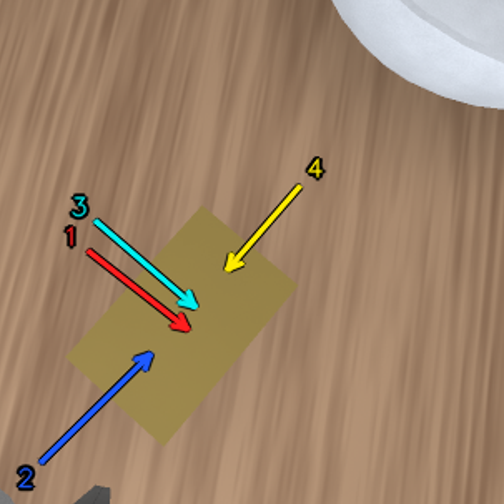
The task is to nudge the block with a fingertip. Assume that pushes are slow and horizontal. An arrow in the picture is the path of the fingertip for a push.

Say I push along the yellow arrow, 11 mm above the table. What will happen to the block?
It slides along with almost no turn.
